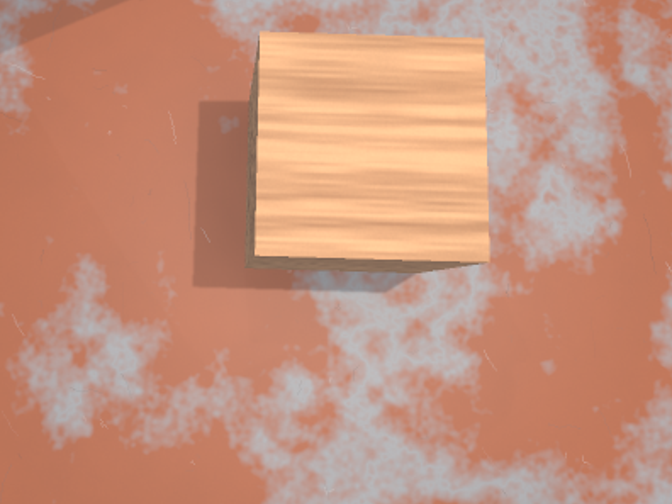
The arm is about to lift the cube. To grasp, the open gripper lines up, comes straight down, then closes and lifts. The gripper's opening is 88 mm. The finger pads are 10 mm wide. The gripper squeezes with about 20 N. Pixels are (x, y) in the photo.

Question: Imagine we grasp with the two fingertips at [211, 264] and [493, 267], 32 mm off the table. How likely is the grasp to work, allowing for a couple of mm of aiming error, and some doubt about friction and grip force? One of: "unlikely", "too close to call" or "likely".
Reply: likely
